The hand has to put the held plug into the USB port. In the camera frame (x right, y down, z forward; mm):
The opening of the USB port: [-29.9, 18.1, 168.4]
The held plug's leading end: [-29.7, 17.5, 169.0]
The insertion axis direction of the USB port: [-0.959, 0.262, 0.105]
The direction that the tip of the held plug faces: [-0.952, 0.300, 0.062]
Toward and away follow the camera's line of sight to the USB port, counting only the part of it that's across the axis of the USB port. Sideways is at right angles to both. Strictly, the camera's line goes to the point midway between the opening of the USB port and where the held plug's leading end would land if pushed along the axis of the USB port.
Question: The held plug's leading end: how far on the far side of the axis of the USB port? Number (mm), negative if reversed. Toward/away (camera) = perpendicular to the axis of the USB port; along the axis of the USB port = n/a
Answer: 1
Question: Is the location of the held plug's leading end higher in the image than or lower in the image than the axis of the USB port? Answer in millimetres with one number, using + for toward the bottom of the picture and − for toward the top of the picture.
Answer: -1
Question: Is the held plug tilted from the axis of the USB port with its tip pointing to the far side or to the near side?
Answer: Near side
